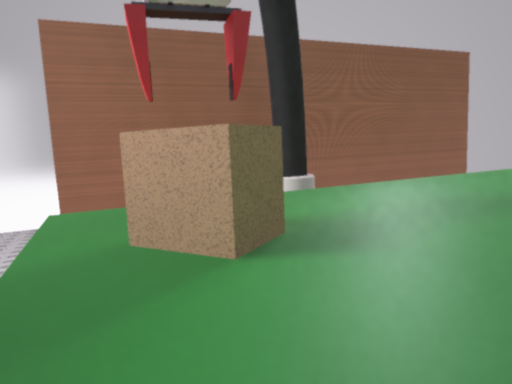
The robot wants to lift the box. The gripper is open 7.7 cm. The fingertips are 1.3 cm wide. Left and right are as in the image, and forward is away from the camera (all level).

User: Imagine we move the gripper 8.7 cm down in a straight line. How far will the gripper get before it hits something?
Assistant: About 3.4 cm
